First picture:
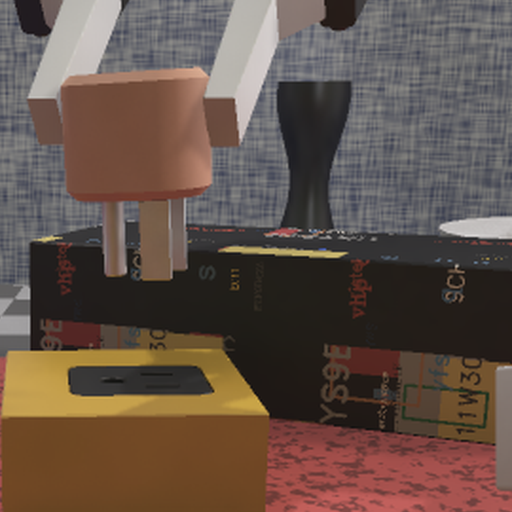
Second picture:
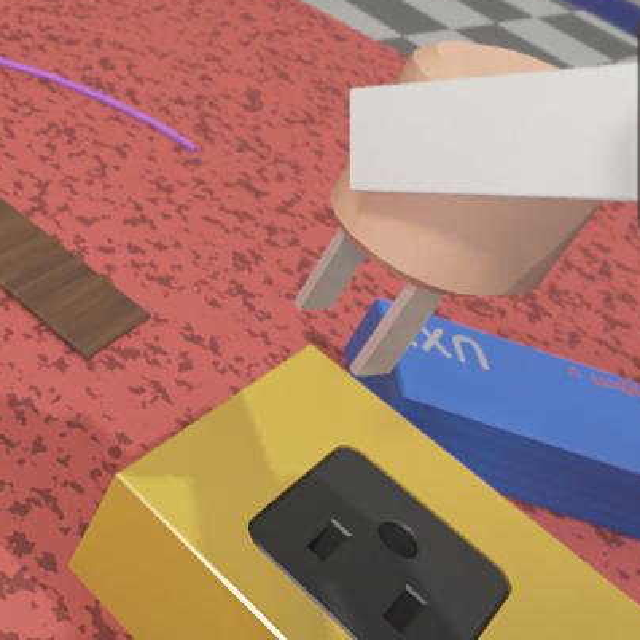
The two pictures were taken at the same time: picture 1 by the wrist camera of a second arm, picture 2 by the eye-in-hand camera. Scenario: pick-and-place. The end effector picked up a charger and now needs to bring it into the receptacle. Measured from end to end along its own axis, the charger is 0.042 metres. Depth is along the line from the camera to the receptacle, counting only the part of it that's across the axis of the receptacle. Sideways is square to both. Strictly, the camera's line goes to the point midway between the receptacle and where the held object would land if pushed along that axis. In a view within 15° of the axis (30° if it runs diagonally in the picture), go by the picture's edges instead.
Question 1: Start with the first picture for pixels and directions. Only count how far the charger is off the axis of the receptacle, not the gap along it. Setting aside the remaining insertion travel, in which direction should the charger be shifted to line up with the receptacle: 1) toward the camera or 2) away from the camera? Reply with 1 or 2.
2
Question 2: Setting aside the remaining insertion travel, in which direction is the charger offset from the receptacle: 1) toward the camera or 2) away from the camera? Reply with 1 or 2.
1
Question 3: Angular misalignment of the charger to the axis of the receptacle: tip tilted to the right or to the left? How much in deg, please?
Right, 3 deg
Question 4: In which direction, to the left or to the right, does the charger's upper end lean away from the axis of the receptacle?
Left
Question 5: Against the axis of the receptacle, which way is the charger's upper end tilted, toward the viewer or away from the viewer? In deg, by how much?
0 deg
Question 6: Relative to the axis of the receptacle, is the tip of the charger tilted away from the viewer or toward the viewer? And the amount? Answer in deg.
0 deg
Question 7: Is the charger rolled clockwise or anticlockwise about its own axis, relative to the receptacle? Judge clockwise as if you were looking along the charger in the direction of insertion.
Clockwise
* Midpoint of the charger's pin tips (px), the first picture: (141, 275)
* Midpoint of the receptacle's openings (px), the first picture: (137, 379)
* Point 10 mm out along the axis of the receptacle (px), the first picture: (138, 338)
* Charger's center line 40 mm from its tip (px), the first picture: (134, 81)
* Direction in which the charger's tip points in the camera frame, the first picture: [0.06, 0.95, 0.29]
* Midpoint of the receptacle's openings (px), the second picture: (381, 556)
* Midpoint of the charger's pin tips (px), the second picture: (364, 337)
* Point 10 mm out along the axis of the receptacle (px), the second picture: (415, 514)
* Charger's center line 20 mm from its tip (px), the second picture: (439, 227)
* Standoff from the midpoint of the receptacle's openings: 27.5 mm
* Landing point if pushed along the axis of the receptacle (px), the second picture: (282, 462)
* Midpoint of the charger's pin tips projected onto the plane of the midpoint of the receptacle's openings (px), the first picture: (140, 399)
